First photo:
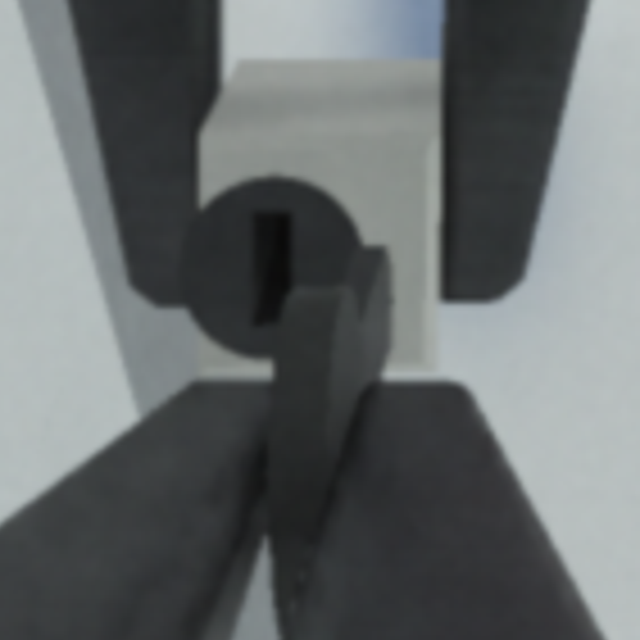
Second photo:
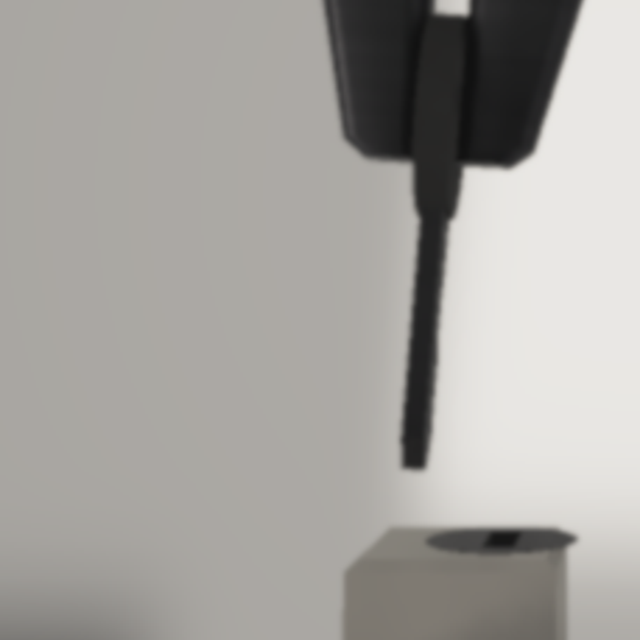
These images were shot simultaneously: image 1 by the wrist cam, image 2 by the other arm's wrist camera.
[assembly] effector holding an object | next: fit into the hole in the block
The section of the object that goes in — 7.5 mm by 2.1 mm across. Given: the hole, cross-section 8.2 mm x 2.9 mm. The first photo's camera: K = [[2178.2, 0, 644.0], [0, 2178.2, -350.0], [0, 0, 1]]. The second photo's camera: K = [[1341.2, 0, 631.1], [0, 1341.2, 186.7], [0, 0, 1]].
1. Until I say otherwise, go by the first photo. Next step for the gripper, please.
Tilt the object's tail end 3.6° to the right and 2.1° nearer to the camera, pivoting on its tip. Roll it 2.9° clockwise, as seen from its tail end. Shift the object 8 mm to the left and 2 mm further from the camera. Then guide it straight in.

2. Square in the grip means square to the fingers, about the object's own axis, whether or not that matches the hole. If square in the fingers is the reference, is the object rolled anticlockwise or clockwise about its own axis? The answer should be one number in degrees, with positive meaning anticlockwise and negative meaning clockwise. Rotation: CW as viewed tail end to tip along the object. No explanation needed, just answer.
2.9
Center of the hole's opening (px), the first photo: (272, 268)
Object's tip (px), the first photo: (378, 285)
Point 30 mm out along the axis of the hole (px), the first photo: (231, 412)
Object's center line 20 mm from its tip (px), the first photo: (345, 389)
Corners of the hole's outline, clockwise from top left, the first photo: (253, 211), (292, 211), (291, 324), (251, 325)
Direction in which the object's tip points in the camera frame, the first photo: [-0.02, -0.02, 1.00]
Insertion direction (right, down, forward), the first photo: [-0.09, 0.00, 1.00]
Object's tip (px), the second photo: (414, 468)
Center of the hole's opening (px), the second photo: (502, 539)
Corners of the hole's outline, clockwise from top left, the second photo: (491, 531), (522, 531), (514, 548), (480, 548)
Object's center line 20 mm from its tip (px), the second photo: (433, 243)
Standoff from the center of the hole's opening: 6 mm
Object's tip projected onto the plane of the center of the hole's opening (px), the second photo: (413, 540)
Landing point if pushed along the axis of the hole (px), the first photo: (381, 261)
